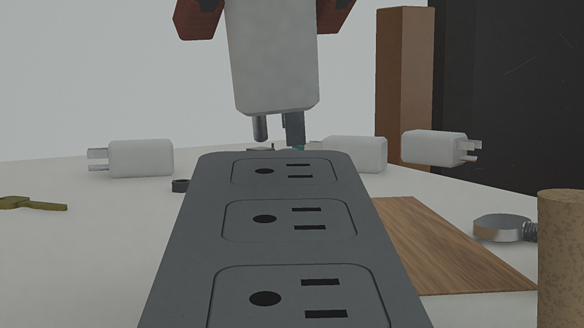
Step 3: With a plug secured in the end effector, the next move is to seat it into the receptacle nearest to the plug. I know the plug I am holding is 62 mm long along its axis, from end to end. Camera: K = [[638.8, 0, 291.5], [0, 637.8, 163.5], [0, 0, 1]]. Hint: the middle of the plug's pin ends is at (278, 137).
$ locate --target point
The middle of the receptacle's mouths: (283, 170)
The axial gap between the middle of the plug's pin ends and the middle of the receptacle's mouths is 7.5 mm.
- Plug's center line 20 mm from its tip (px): (274, 82)
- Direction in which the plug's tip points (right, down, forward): [0.06, 0.85, 0.52]
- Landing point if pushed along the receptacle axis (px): (278, 159)
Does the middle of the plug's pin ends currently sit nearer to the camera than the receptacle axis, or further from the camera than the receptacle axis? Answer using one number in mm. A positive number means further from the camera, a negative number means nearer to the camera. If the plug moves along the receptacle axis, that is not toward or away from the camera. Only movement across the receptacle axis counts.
13.4
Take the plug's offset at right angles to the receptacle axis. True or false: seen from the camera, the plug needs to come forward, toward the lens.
True
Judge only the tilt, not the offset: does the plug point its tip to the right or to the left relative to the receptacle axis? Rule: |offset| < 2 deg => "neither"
Right
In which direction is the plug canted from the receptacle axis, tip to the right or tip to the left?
Right
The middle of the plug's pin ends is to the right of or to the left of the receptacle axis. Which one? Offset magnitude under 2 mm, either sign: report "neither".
neither
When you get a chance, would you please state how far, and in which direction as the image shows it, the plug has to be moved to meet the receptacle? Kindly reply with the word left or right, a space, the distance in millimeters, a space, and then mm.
right 1.4 mm
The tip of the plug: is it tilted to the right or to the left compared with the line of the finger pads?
Right
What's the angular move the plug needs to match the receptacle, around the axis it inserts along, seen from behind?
4 degrees clockwise
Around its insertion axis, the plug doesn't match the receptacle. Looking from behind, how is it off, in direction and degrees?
Counter-clockwise by 4°
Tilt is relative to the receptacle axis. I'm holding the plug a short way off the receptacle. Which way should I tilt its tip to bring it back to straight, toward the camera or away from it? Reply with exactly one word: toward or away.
toward
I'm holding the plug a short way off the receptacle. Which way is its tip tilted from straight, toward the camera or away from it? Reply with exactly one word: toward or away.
away
